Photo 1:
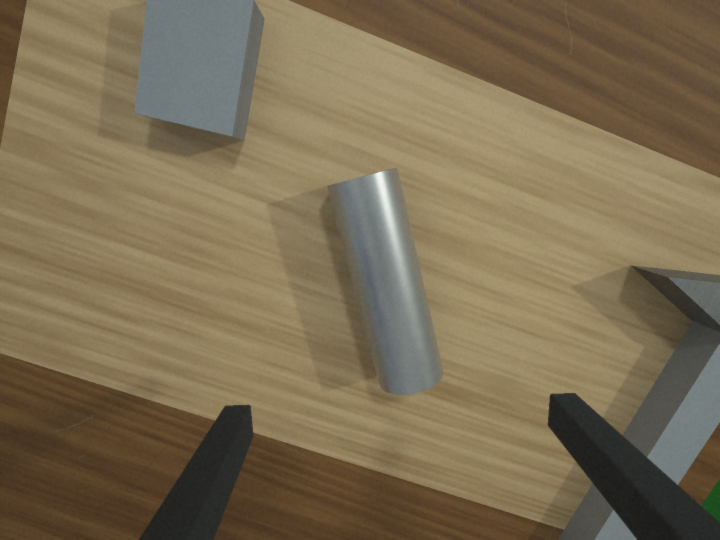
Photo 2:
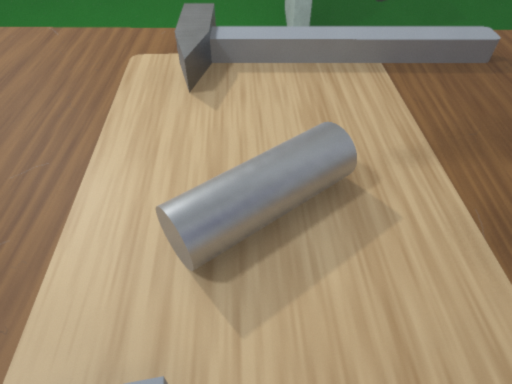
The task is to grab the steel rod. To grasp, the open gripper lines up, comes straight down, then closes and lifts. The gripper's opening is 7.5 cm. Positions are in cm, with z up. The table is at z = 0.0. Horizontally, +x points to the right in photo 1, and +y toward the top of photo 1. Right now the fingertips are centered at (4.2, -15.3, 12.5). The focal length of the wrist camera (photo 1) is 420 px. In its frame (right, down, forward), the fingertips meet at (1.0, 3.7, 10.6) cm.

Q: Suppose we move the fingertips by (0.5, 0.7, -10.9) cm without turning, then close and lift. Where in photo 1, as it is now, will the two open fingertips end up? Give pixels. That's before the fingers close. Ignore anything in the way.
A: (312, 284) and (461, 279)

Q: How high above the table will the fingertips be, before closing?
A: 1.6 cm

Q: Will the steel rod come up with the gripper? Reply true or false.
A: true
